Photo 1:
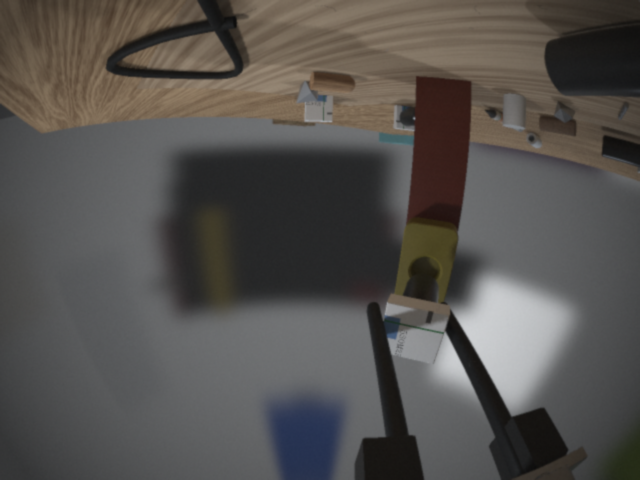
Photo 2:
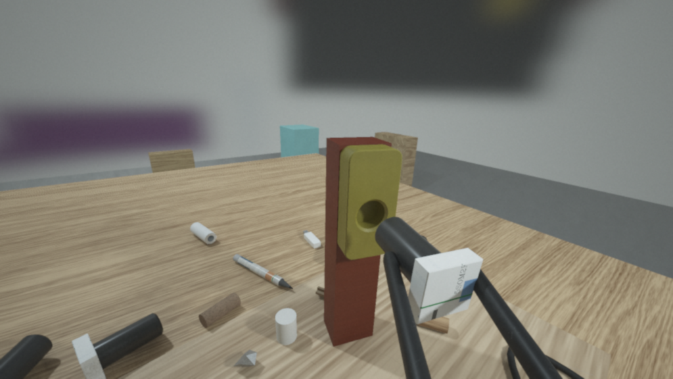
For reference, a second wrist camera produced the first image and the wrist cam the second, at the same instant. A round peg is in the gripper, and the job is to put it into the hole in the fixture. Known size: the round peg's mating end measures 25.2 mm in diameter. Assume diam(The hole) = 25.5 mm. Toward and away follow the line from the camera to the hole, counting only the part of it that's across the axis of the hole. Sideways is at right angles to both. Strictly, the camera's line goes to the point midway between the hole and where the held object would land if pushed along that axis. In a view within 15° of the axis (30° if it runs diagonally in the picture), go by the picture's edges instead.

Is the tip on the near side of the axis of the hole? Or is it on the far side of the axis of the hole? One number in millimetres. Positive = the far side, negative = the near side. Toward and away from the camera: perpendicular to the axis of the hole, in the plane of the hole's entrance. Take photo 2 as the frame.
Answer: -1
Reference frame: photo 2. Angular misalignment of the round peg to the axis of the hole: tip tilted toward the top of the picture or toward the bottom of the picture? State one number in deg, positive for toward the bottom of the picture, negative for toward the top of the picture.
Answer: -1
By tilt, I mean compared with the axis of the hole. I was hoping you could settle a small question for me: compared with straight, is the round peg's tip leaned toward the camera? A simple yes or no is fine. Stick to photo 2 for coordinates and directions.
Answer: Yes
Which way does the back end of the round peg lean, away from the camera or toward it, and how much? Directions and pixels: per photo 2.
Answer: Away from the camera, 2 degrees.
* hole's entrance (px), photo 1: [425, 271]
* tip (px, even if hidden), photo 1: [422, 288]
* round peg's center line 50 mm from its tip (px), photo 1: [414, 323]
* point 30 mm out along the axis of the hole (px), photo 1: [422, 288]
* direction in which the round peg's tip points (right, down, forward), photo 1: [0.42, -0.25, 0.87]
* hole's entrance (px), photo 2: [372, 215]
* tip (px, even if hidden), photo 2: [389, 231]
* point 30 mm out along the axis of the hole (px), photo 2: [390, 233]
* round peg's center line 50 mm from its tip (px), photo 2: [434, 276]
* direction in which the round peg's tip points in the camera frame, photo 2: [-0.33, -0.37, 0.87]
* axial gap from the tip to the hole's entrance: 28 mm
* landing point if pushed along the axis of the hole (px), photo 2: [372, 214]
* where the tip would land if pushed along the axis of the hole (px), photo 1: [424, 272]
